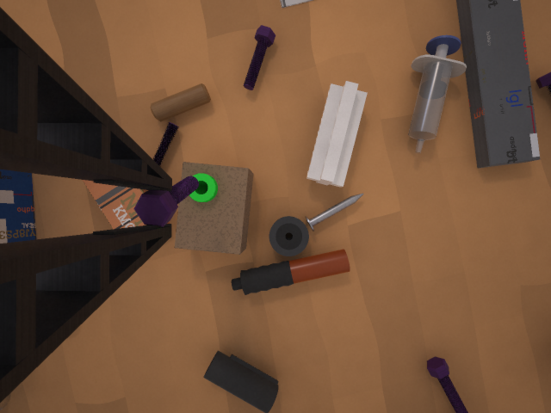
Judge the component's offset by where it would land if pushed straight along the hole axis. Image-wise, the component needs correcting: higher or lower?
Lower
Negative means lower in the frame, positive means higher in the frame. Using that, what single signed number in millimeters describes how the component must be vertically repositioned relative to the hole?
-1.1 mm
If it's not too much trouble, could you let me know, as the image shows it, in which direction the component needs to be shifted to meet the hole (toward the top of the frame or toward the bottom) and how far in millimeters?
Toward the bottom of the frame, 1.1 mm
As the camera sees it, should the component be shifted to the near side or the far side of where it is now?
the far side
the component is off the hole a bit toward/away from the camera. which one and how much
toward, 3.7 mm
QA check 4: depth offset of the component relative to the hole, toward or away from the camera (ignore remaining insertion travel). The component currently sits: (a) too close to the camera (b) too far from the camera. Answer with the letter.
a
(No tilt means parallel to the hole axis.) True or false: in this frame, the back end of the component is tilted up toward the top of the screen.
False
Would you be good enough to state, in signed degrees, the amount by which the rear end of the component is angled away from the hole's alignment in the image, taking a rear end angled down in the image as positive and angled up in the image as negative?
+19°
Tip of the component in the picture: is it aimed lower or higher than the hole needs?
higher
